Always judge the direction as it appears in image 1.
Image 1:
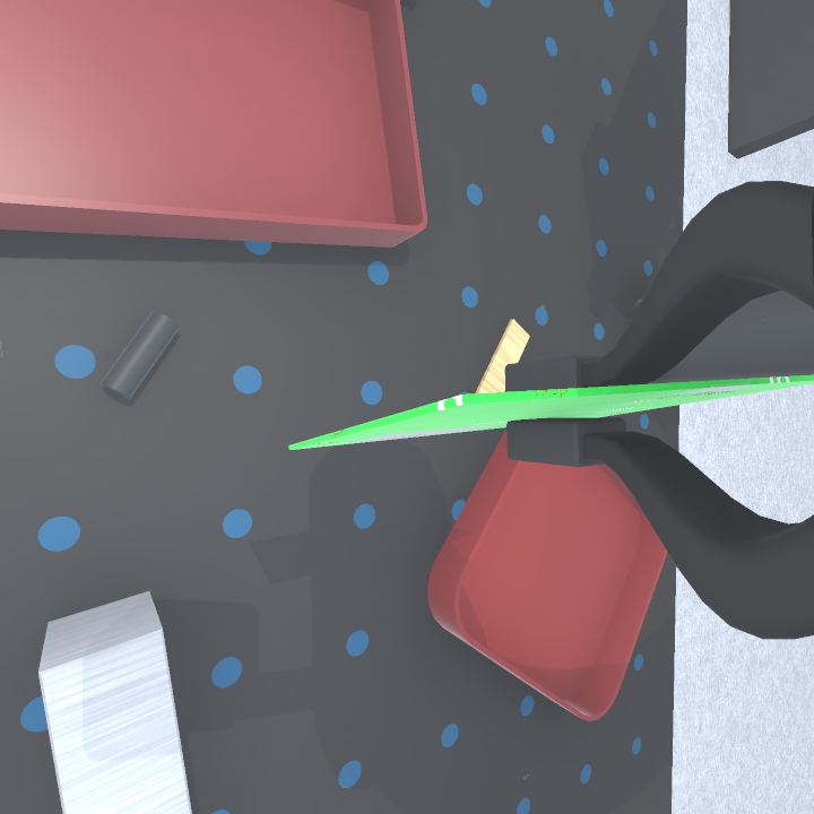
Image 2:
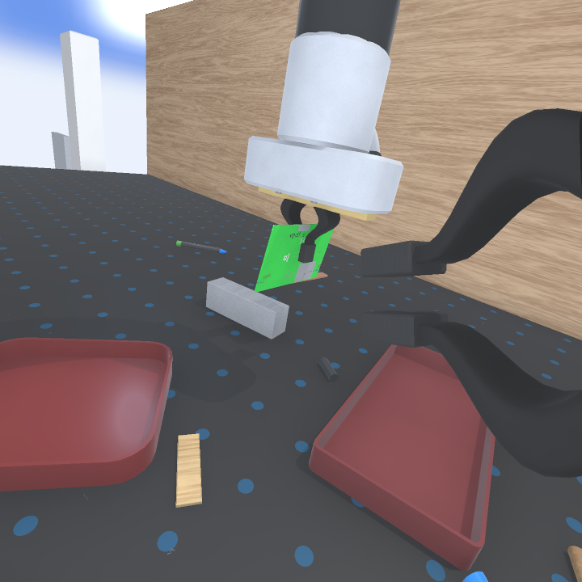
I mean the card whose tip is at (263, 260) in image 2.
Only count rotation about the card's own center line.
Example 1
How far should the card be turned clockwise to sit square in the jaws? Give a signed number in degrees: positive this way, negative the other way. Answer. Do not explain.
8
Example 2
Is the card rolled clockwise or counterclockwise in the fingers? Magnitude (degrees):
Counterclockwise, 8 deg
